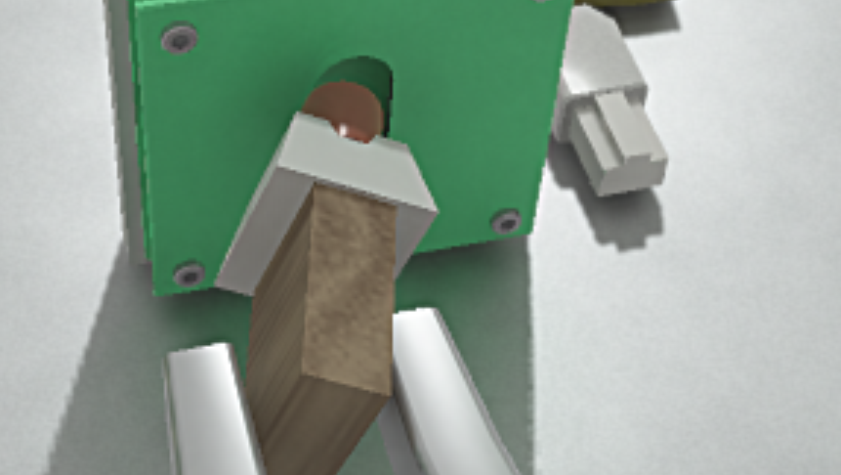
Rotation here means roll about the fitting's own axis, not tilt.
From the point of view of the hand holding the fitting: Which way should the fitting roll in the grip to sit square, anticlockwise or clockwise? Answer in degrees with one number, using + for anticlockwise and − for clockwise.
+19

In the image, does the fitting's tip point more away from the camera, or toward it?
Away
